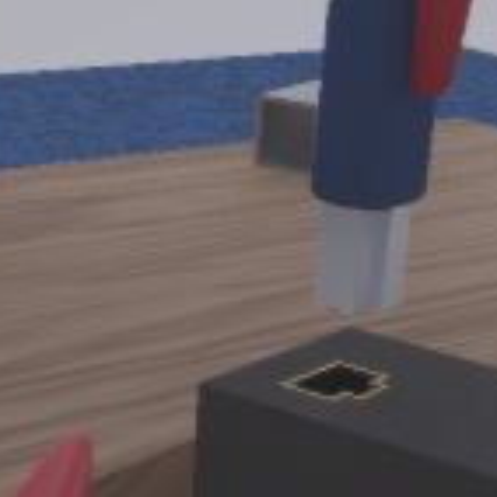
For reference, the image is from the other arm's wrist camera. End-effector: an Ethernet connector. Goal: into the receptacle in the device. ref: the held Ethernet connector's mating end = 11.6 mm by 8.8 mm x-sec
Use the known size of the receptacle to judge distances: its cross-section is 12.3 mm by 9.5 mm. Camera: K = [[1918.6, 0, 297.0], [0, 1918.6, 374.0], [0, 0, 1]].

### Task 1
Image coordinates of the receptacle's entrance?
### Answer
(335, 380)
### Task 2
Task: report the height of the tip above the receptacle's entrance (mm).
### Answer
10.3
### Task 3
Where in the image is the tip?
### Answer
(356, 301)
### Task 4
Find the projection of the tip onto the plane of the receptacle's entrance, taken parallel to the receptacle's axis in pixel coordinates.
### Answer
(350, 372)
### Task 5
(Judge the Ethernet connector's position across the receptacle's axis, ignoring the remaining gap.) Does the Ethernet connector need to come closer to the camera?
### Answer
Yes.
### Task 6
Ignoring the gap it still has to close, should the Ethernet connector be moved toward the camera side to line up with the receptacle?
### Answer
Yes
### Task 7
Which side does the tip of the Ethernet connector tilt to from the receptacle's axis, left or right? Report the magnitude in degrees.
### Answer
1° left
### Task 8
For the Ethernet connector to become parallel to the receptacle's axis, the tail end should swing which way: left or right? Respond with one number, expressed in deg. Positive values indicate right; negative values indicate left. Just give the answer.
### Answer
-1
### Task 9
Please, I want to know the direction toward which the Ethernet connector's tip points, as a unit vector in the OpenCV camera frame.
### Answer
[-0.09, 0.94, 0.34]
